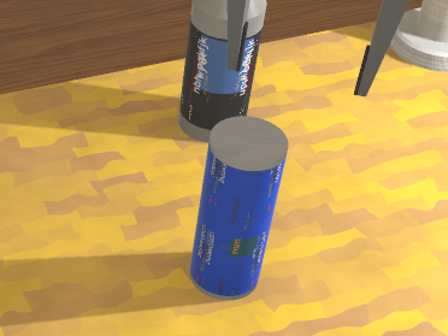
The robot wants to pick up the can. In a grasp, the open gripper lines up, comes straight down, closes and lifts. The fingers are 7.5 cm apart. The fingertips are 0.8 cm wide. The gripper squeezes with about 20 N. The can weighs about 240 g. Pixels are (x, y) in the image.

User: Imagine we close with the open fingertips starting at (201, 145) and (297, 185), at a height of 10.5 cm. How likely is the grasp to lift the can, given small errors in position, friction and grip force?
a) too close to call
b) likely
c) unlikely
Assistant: b
